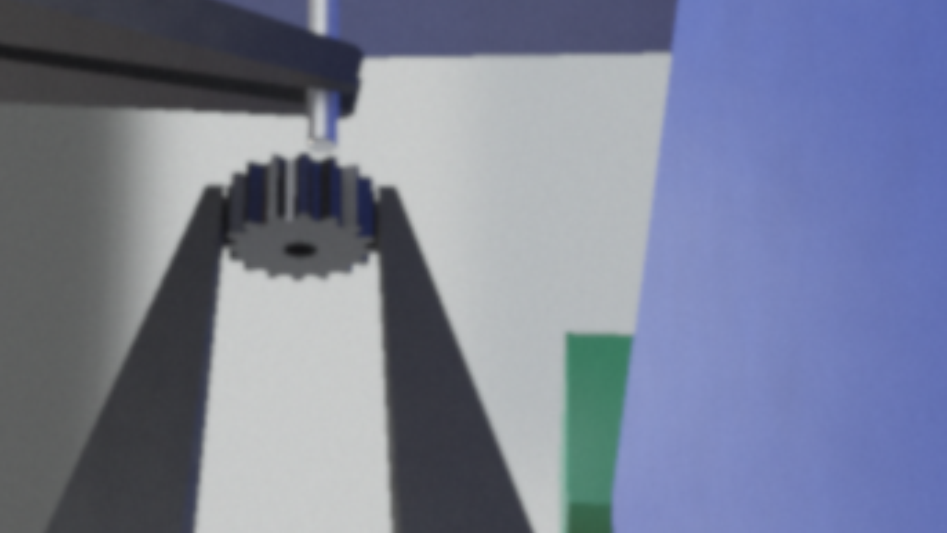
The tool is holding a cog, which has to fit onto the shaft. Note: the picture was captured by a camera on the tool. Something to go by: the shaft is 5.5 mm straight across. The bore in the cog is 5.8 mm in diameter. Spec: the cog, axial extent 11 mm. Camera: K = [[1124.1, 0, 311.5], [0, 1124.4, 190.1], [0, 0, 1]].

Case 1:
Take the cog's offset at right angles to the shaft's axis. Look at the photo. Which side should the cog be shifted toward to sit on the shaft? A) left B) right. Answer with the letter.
B

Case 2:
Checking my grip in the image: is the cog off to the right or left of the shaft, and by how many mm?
Left, 3.6 mm

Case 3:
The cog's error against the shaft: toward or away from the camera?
Toward

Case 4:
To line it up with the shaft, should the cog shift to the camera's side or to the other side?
the other side

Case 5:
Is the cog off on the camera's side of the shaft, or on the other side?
the camera's side
